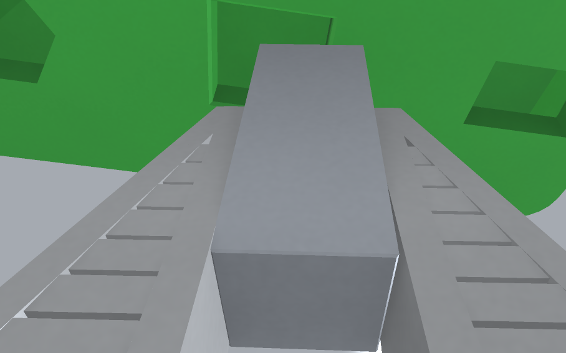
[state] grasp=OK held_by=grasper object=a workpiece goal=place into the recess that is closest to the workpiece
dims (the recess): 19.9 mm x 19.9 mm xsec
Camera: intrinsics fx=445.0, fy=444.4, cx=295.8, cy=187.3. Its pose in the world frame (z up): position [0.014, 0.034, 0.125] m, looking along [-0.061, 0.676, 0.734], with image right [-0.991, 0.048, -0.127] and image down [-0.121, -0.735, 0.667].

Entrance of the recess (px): (267, 65)
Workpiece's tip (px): (310, 90)
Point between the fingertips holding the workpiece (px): (307, 143)
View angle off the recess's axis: 33°
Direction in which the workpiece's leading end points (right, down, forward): [0.04, -0.66, 0.75]
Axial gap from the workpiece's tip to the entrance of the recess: 12.1 mm
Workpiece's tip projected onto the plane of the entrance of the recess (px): (312, 48)
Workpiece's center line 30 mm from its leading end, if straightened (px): (303, 254)
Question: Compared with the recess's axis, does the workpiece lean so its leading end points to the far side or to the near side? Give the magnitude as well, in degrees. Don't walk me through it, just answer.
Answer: Far side, 6°
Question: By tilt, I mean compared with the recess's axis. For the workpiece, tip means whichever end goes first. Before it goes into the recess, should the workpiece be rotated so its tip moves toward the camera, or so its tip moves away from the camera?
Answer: It should be rotated so its tip moves toward the camera.
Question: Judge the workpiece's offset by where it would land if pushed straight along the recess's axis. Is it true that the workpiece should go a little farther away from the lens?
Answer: Yes
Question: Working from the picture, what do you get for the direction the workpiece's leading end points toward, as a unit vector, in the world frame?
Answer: [-0.01, 0.99, 0.10]
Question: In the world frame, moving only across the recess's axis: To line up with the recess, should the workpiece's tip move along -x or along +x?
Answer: +x
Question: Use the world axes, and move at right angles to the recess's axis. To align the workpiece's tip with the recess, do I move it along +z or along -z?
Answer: +z
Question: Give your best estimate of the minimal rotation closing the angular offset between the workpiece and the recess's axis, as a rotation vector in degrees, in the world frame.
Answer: [-6, 0, 0]
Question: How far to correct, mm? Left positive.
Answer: 7.4 mm
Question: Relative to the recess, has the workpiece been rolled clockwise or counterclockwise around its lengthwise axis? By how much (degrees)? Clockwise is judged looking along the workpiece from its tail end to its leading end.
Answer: Counterclockwise, 8°
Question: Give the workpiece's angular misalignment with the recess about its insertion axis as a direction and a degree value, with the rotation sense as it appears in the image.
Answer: anticlockwise 8 deg
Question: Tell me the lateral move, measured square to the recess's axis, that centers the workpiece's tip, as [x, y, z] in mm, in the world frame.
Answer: [7.3, 0.0, 4.4]
